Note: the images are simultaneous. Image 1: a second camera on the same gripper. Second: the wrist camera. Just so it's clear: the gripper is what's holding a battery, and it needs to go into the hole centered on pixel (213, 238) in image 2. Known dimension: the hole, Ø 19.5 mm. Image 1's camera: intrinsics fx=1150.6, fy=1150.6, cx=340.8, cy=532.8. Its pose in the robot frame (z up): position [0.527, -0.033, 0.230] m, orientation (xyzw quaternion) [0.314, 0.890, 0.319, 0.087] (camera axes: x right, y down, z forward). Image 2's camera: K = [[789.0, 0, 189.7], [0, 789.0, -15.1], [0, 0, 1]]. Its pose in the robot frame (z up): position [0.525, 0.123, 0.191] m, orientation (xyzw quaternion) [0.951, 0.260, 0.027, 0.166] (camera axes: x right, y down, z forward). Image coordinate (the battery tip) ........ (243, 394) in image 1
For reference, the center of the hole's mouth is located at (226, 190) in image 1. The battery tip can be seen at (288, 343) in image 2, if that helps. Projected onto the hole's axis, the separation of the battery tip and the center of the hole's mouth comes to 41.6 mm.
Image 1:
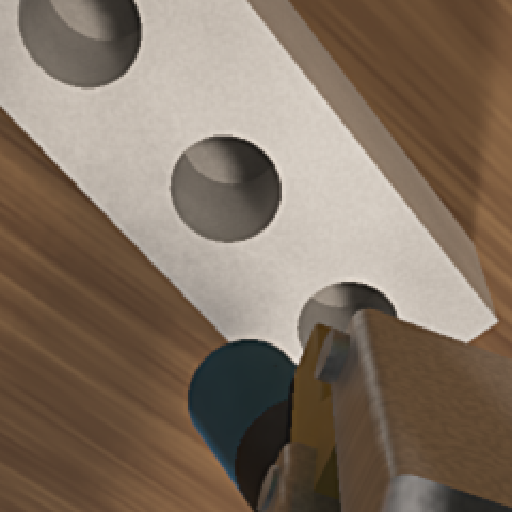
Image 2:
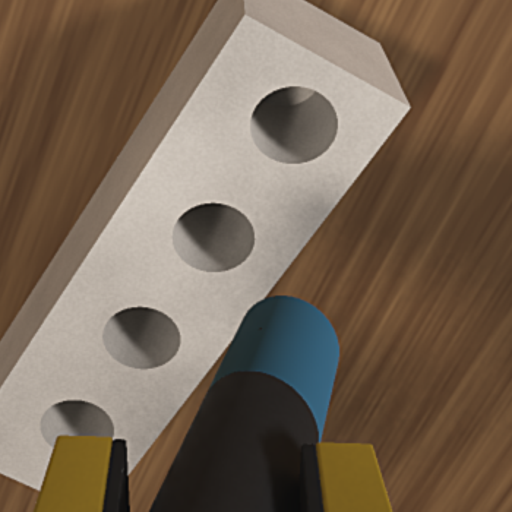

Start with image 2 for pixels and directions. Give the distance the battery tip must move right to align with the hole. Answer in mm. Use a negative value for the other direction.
-14.3

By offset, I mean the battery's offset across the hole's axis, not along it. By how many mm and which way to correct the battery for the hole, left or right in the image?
14.3 mm left

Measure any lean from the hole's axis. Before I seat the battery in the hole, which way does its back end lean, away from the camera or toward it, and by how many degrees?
Toward the camera, by 15.4 degrees.

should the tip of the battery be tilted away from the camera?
no

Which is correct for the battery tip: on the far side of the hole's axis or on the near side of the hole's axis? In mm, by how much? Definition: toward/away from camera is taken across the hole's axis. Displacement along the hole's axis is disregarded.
Near side, 8.0 mm

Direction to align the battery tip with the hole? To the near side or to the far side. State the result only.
Far side

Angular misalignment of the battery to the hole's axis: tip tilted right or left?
Right
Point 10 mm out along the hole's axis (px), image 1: (224, 213)
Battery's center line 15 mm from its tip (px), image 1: (274, 431)
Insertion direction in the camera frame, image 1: [-0.05, -0.62, 0.78]
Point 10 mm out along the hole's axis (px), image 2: (213, 266)
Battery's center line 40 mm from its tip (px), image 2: (234, 497)
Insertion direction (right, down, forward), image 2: [0.03, -0.33, 0.94]
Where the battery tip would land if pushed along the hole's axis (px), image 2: (273, 207)
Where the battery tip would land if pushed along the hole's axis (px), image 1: (248, 275)
